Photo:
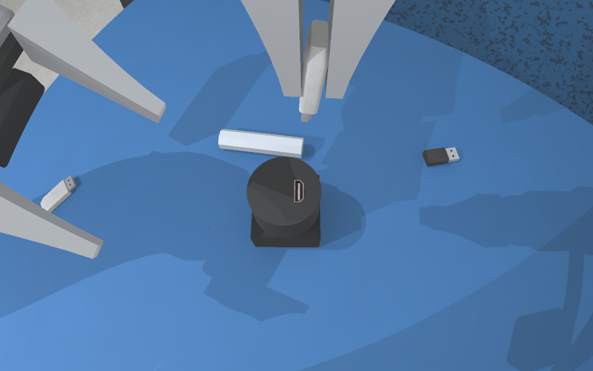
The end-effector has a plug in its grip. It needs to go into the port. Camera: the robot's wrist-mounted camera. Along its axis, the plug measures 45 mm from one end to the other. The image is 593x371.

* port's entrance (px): [298, 190]
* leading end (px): [306, 108]
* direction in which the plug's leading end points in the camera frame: [-0.07, 0.34, 0.94]
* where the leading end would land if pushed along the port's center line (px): [305, 182]
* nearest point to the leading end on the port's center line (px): [296, 119]
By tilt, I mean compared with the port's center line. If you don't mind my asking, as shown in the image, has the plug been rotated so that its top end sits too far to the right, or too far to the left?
Its top end sits 5° too far to the right.
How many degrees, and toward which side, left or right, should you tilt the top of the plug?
5 degrees, left
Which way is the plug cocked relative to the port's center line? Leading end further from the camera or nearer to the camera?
further
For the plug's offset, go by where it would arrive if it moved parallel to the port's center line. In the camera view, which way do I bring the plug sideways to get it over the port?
To the left
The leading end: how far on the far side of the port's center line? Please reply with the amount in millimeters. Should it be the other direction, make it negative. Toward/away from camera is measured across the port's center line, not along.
+6
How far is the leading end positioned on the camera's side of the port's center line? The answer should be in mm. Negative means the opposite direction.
-6
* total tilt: 6°
